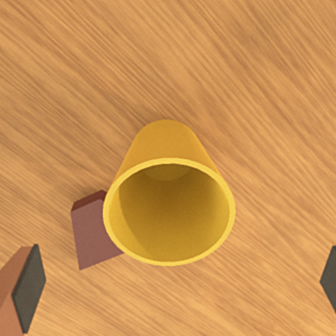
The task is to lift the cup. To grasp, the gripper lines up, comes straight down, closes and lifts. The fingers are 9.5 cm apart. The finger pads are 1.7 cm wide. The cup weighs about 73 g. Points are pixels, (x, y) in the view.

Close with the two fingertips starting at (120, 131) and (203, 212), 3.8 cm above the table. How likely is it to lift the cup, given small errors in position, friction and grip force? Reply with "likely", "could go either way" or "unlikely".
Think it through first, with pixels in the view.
Way in: clear.
The fingers overlap it by 5.6 cm from their tips.
Width at the pads: 7.8 cm
Once gripped, the pads press on it head-on.
Weight: about 73 g
Center of mass: (167, 178), 0.1 cm horizontally from the middle of where it's gripped
The pads can hold that.
Answer: likely
